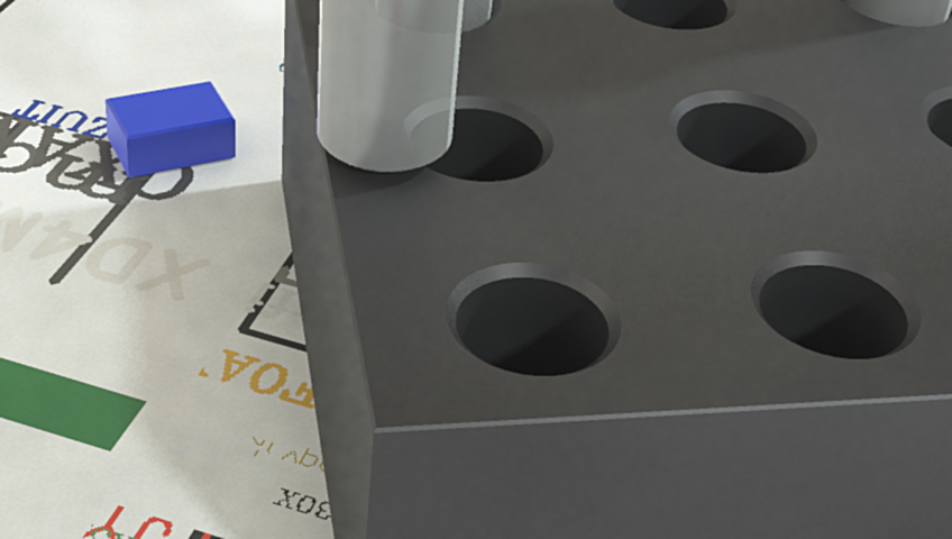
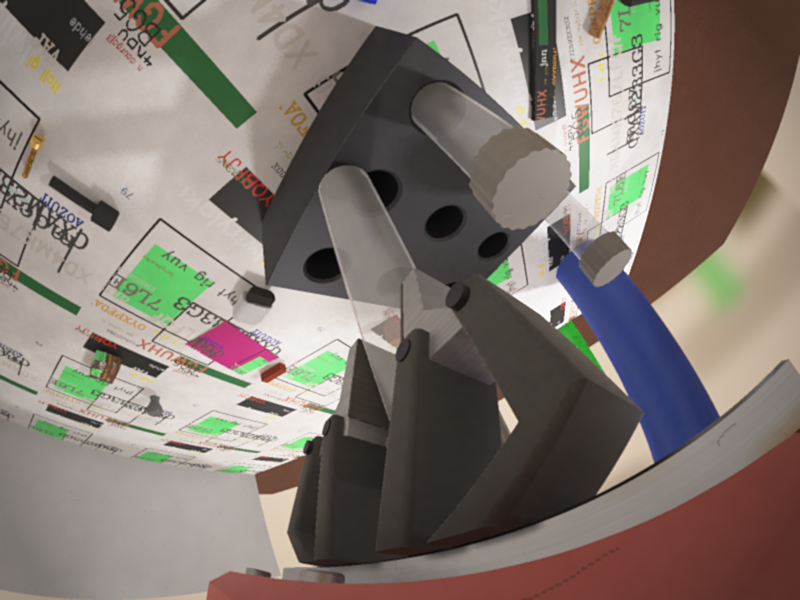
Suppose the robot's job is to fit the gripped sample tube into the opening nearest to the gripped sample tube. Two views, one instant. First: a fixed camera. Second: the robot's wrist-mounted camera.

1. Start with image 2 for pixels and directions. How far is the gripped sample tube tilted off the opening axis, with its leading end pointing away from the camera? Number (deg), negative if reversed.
0

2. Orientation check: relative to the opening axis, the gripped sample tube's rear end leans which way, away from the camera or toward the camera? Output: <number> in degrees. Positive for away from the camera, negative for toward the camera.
0

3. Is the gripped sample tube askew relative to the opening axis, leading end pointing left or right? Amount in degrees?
0°

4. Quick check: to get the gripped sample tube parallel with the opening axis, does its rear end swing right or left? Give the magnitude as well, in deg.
0°

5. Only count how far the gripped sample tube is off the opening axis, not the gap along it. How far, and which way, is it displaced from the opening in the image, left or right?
11.6 mm left

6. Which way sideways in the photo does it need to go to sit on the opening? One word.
right

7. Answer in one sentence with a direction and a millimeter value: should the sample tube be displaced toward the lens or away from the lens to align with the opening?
It should be displaced 12.3 mm away from the lens.

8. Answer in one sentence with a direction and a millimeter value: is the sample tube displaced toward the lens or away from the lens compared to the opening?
It is displaced 12.3 mm toward the lens.
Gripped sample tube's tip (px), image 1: (384, 136)
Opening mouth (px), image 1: (477, 137)
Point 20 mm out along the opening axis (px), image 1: (487, 38)
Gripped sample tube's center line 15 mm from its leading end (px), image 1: (388, 62)
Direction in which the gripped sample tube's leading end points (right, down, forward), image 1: [-0.08, 0.78, 0.62]
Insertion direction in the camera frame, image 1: [-0.09, 0.78, 0.62]
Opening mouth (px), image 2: (375, 194)
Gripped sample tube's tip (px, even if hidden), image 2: (344, 187)
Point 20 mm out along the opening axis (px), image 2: (388, 218)
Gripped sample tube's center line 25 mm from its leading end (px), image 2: (357, 220)
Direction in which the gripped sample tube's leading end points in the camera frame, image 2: [-0.33, -0.75, 0.57]
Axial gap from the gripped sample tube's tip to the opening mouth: 1.8 mm
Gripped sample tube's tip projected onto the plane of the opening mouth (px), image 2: (343, 185)
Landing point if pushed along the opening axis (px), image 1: (383, 145)

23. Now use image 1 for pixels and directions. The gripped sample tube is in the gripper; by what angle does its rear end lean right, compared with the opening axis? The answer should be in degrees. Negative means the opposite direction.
0
